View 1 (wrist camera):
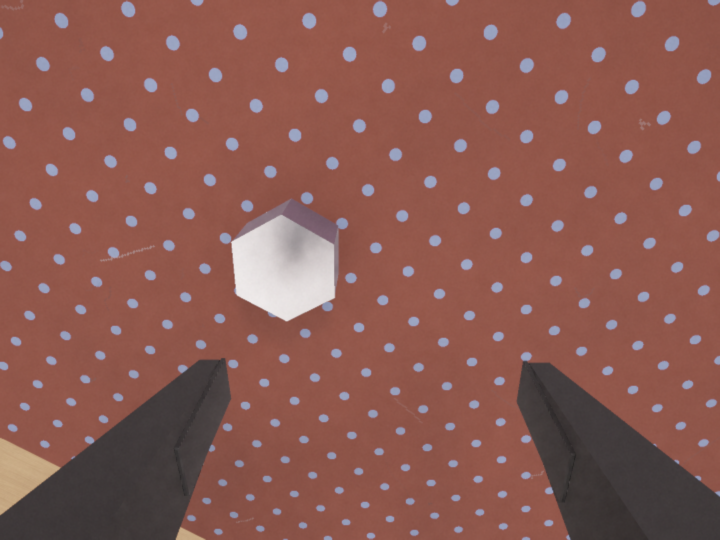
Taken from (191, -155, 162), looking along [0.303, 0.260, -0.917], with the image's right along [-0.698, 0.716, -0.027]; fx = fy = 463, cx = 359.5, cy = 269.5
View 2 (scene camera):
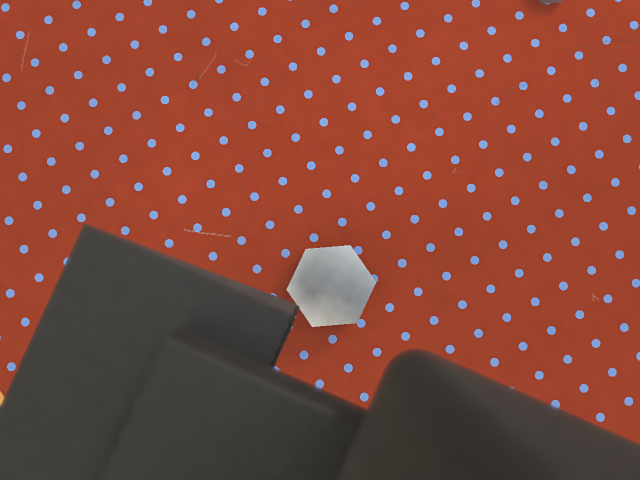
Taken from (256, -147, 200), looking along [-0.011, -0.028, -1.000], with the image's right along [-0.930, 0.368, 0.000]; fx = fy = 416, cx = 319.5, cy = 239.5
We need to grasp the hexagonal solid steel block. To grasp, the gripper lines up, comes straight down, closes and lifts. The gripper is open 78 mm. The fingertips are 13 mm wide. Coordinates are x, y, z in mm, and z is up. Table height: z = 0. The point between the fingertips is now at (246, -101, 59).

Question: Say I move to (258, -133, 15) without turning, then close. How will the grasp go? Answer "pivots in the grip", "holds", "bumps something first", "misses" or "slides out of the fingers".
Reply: holds

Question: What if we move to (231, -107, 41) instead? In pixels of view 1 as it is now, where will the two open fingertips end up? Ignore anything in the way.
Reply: (260, 298) and (528, 299)
